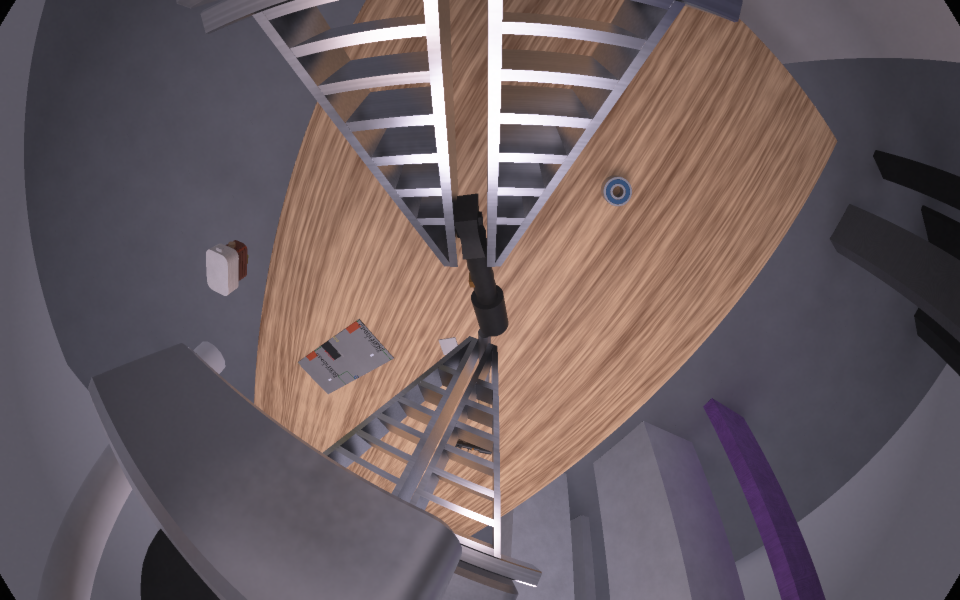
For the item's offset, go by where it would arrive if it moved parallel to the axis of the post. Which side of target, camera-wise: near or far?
Far.
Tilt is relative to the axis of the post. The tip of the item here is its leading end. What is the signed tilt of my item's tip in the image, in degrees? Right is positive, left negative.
8.8°
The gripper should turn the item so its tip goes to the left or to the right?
So the tip goes to the left.
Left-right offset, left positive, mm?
-4 mm
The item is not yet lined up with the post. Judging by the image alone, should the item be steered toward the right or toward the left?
Toward the left
